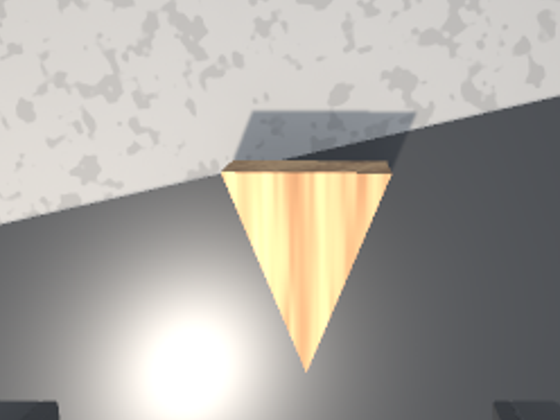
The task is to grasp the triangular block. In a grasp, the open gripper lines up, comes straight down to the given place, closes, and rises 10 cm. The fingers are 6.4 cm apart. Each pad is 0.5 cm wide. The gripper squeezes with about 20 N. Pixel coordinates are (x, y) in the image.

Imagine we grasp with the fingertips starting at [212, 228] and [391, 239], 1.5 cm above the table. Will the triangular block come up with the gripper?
Yes.
